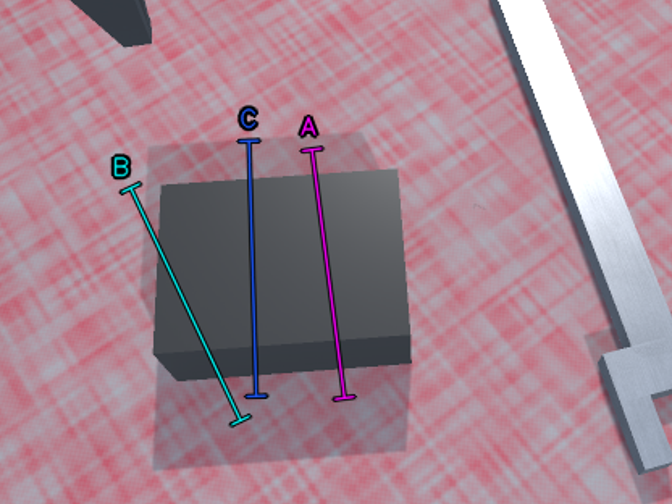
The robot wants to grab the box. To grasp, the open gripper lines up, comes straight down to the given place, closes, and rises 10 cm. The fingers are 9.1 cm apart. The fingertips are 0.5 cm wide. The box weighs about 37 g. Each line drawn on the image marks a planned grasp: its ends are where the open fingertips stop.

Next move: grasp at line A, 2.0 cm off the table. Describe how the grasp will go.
It's held firmly, and lifts cleanly.
